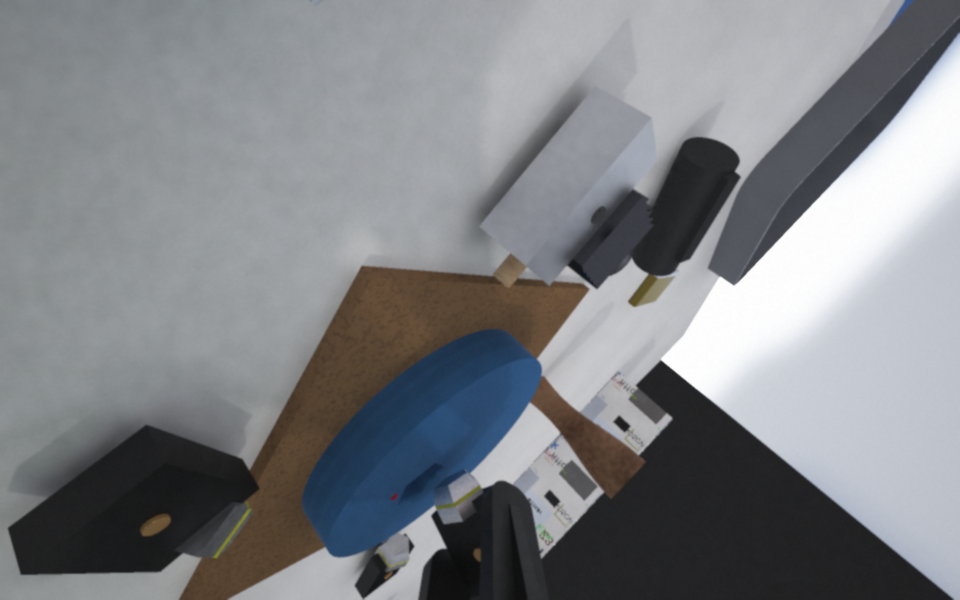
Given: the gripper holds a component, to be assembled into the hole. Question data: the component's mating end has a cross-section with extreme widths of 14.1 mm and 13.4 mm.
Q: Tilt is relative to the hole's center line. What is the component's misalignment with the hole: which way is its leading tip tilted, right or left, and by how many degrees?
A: Right, 12 degrees
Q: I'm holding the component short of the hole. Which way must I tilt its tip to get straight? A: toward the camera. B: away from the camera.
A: B
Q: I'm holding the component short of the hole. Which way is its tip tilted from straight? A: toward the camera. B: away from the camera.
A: A
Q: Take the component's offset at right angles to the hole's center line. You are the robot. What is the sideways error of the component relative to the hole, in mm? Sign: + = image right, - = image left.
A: +7.1 mm
